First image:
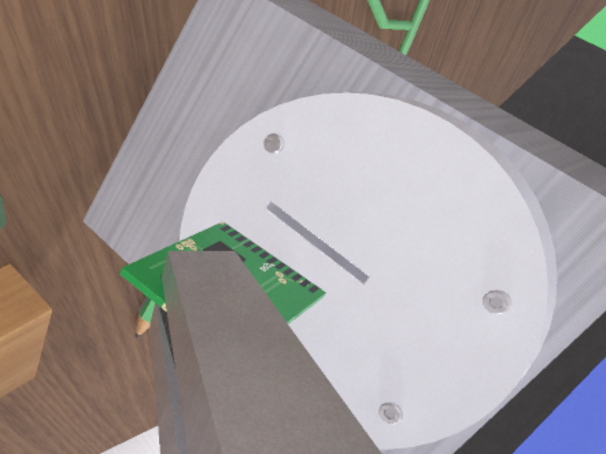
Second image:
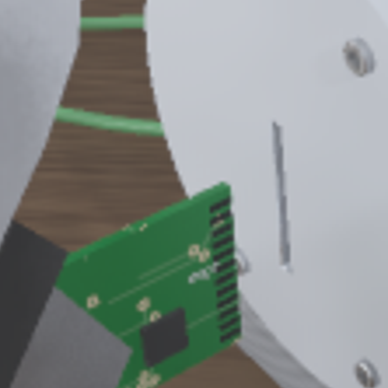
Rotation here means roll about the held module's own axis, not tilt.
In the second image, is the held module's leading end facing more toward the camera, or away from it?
away
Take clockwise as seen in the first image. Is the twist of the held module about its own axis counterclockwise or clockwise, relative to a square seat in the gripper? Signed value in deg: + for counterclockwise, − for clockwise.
-4
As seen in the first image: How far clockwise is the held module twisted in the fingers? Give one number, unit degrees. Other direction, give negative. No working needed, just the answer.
+4
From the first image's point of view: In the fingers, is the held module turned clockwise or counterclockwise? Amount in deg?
4° clockwise
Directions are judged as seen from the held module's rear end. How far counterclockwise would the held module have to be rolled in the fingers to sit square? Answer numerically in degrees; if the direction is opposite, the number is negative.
+4
